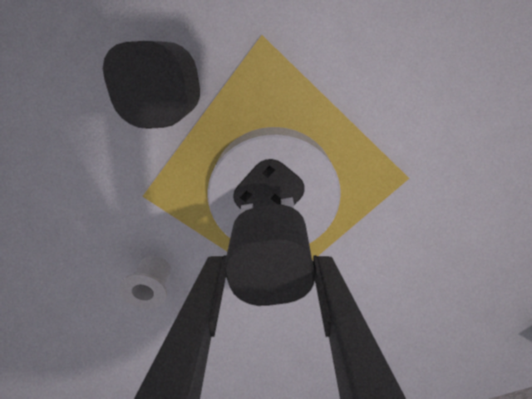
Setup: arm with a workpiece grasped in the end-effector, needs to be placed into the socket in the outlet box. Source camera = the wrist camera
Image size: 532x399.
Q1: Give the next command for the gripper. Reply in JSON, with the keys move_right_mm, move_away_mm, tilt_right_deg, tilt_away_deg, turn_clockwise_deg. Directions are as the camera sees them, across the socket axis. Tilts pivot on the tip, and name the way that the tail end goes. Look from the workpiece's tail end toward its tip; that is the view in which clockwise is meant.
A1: {"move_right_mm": -1.2, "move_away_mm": -4.3, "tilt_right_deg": 0, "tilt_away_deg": -1, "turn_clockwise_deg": -39}
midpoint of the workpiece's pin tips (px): (270, 218)
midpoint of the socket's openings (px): (268, 193)
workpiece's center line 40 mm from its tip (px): (270, 267)
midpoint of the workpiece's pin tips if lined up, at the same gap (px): (268, 212)
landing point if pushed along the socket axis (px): (270, 199)
